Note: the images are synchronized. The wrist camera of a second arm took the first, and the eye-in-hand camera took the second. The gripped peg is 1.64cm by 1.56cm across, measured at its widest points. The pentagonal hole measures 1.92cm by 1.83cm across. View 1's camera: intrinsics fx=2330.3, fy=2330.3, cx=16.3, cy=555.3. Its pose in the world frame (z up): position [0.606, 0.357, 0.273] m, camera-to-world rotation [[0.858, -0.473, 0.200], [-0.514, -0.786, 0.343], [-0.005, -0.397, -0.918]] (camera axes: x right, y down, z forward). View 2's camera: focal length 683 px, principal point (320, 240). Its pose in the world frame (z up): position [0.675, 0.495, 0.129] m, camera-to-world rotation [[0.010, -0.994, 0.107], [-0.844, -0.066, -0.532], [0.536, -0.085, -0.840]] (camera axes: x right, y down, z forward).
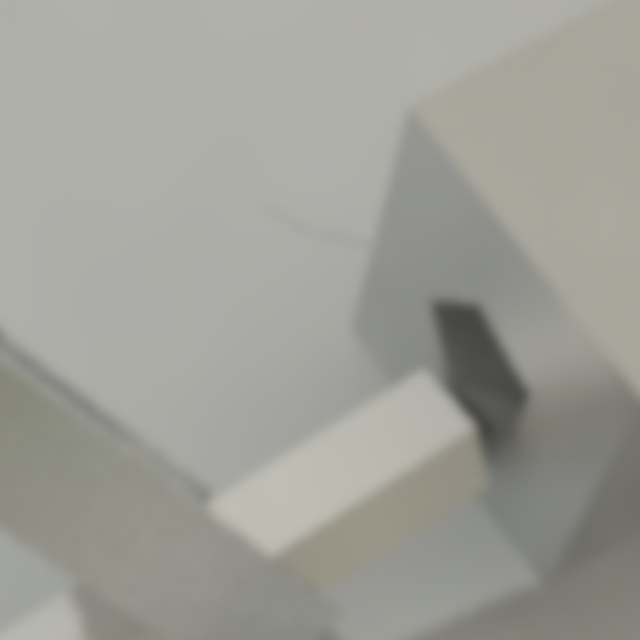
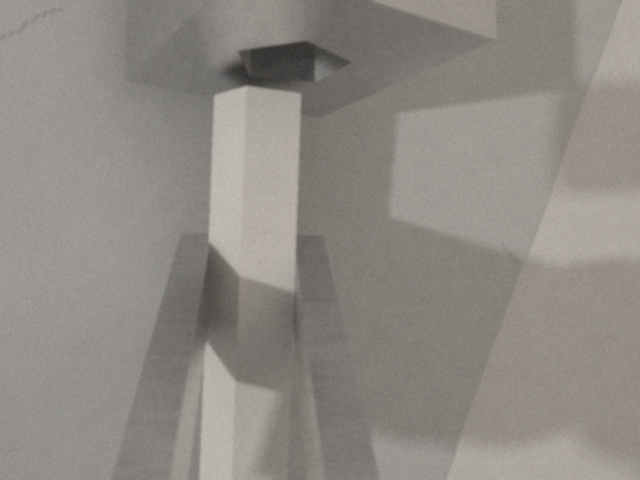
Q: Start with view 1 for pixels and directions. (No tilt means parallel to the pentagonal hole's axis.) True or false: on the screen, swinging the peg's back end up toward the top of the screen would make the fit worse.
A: False

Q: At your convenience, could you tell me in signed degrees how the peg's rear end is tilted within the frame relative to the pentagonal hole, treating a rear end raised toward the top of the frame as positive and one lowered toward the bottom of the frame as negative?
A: -3°

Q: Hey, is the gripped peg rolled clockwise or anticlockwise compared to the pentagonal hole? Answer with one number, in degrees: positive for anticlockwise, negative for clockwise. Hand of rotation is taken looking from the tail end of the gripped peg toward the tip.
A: 27

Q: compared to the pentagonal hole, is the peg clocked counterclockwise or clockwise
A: counterclockwise

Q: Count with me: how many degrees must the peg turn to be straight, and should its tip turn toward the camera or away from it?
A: 4 degrees, away from the camera.

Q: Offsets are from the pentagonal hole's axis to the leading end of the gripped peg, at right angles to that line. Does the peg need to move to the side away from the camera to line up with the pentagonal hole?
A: No

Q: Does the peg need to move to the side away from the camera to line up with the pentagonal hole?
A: No
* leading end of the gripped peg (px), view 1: (448, 428)
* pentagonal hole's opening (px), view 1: (479, 364)
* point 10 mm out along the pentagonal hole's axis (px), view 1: (408, 403)
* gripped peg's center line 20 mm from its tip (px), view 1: (312, 514)
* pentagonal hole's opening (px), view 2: (292, 63)
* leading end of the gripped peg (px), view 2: (261, 97)
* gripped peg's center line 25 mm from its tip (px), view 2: (256, 233)
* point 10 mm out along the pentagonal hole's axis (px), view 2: (291, 121)
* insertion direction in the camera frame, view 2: [0.01, -0.99, 0.11]
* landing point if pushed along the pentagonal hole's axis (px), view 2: (261, 85)
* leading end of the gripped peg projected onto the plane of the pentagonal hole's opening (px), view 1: (465, 419)

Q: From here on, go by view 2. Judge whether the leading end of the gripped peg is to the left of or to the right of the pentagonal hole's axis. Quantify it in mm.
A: 5.3 mm left

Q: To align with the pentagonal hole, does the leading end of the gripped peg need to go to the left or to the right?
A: right

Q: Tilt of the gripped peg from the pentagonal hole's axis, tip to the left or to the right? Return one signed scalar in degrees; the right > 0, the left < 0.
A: 1

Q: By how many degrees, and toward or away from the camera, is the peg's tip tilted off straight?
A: 5 degrees, toward the camera.
